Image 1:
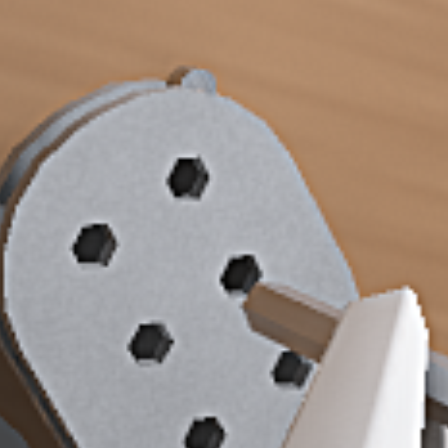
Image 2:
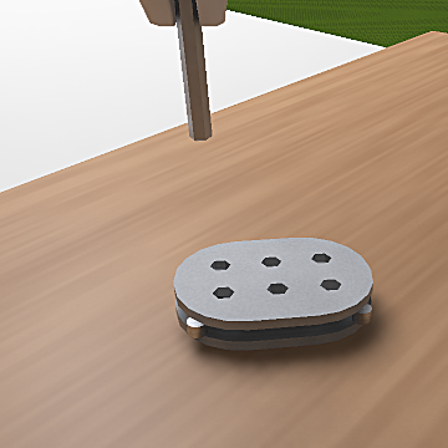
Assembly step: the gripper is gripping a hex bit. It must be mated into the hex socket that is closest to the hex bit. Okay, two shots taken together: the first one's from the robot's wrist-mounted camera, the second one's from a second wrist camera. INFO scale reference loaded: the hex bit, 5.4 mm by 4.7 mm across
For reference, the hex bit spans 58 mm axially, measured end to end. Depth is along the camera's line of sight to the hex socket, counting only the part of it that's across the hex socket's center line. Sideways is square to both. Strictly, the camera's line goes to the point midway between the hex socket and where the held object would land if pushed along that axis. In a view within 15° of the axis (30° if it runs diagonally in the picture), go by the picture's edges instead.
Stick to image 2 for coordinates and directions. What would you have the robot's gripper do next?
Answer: Swing the hex bit's back end 2.4° to the right, pivoting on its tip. Twist it 7.6° anticlockwise, as seen from its back end. Shift the hex bit 3.5 mm to the right. Then slide it straight in.
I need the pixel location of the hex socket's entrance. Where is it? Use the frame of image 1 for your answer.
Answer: (94, 246)
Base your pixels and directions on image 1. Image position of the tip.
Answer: (264, 305)
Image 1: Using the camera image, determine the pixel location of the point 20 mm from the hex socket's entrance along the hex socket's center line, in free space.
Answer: (170, 283)
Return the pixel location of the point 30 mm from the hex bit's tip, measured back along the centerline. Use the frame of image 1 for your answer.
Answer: (415, 376)
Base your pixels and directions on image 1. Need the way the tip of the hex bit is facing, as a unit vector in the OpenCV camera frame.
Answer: [-0.52, -0.08, 0.85]
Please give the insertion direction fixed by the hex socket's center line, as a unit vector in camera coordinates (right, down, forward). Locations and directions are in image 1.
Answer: [-0.56, -0.10, 0.83]
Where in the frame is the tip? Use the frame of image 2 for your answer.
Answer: (201, 137)
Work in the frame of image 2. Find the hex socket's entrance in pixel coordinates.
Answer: (223, 292)
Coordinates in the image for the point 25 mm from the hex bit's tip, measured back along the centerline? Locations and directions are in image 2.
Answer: (189, 29)
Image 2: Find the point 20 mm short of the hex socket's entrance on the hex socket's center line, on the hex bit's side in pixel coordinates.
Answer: (220, 226)
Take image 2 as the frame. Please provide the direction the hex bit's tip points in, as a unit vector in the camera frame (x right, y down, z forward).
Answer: [0.04, 0.85, 0.53]
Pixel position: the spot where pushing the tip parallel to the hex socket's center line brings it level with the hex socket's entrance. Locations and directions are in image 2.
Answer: (210, 293)
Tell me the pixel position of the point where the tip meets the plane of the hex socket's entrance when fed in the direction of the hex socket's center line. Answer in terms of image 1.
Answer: (82, 220)
